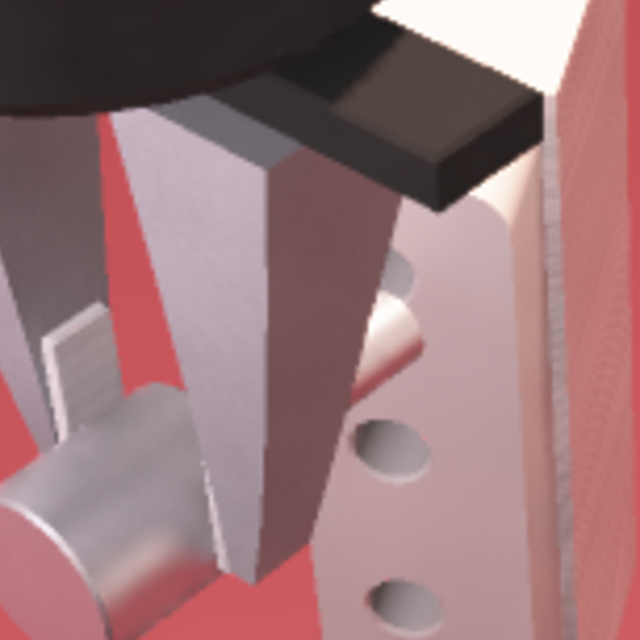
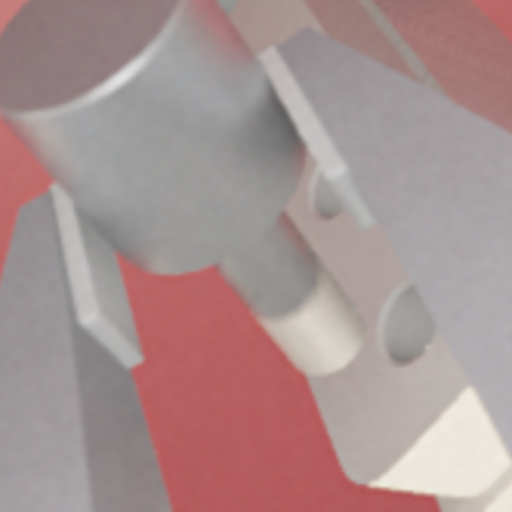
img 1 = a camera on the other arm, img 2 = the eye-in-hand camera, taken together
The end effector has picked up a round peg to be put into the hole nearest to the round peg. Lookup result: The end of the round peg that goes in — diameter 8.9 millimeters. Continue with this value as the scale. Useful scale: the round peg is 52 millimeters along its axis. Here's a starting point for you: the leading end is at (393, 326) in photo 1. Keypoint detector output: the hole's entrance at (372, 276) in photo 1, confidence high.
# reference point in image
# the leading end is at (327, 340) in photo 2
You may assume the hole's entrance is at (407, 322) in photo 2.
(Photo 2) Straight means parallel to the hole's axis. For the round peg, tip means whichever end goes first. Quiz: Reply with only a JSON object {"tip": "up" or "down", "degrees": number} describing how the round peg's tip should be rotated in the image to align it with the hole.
{"tip": "up", "degrees": 23}

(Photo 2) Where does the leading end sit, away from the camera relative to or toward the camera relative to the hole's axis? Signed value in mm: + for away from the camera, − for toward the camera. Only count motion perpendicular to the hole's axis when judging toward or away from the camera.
2.3

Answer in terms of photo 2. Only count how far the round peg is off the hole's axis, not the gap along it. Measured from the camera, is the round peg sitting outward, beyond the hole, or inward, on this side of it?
Outward

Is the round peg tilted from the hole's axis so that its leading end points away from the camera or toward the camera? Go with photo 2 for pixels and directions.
away

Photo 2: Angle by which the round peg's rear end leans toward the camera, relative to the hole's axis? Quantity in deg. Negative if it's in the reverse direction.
18
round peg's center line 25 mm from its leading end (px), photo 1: (231, 444)
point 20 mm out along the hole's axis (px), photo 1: (326, 393)
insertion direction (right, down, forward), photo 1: [0.16, -0.67, 0.73]
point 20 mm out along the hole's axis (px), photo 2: (268, 285)
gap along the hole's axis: 8.5 mm
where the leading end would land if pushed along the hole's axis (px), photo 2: (383, 353)
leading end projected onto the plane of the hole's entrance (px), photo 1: (411, 277)

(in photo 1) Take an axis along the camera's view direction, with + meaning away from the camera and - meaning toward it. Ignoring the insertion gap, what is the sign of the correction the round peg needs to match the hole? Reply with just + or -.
+
